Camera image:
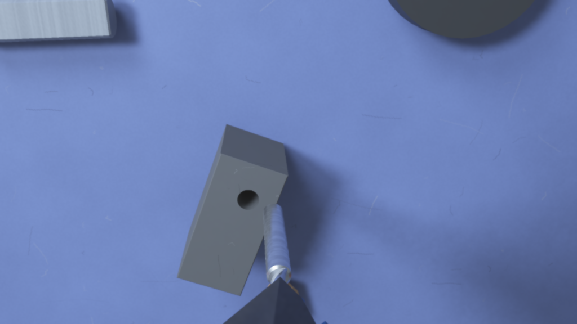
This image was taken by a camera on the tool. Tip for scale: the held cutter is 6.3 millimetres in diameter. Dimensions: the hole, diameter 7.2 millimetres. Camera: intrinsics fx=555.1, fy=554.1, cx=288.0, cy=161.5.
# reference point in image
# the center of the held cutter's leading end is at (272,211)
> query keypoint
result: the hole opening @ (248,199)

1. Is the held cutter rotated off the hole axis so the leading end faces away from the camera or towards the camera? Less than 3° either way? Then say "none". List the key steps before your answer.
If it were straight, the held cutter would be seen about 24° from end-on
It's seen about 26° from end-on
Its back end leans 26 - 24 = 2° away from the camera, so its leading end points towards the camera
So: none

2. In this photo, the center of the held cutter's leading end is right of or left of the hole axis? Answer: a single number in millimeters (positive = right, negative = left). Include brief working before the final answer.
Leading end at (272,211), hole at (248,199)
Gap along the axis ≈ 8.9 mm
Pushed straight in, it lands at (272,200)
Its miss has a component of 24.0 px right
Scale that way ≈ 3.04 px/mm
Offset = 24.0 / 3.04 = 7.9 mm
So: +7.9
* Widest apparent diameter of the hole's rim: 22 px
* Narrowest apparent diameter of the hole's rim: 20 px
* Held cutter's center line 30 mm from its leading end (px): (277,260)
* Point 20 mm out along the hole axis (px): (247,226)
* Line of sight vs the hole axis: 23°
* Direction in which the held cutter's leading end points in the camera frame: [-0.07, -0.35, 0.93]
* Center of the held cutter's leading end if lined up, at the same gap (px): (247,210)
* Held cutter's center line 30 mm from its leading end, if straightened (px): (275,258)
